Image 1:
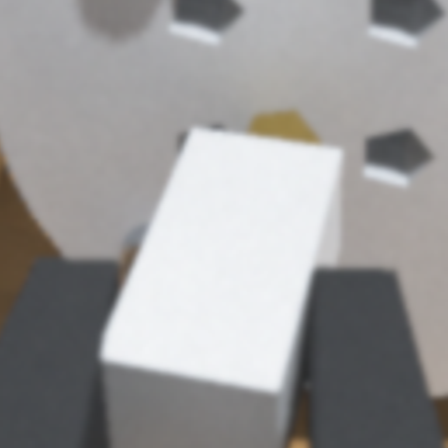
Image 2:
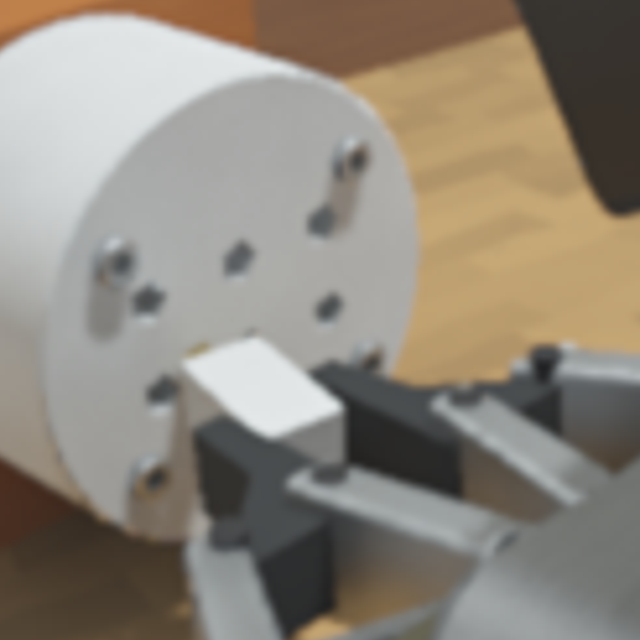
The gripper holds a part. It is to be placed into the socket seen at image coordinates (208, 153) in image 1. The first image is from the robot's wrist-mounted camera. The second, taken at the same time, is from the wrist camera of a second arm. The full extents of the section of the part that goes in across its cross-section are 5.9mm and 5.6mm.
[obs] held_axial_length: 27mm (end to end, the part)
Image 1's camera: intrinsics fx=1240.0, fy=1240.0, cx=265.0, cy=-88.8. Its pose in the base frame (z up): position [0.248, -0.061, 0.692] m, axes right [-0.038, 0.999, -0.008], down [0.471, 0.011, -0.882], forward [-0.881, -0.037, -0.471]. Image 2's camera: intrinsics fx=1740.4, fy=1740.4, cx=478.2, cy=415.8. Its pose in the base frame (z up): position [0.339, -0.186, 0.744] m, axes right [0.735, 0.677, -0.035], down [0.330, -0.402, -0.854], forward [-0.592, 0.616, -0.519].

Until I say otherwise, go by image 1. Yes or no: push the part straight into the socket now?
No. Tilt the part's back end 11 degrees to the right and 4 degrees toward the viewer, pivoting on its tip. Move the part 6.1 mm to the left and 3.1 mm away from the viewer. Then slide it straight in.
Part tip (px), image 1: (285, 134)
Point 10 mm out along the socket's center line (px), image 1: (198, 239)
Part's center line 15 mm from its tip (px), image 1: (239, 275)
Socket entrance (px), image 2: (162, 394)
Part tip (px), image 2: (199, 361)
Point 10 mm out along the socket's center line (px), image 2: (210, 419)
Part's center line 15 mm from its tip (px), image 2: (255, 411)
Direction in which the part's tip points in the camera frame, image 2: [-0.59, -0.45, 0.67]
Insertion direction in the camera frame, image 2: [-0.74, -0.33, 0.59]
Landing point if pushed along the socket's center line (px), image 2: (196, 359)
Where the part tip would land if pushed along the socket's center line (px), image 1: (285, 129)
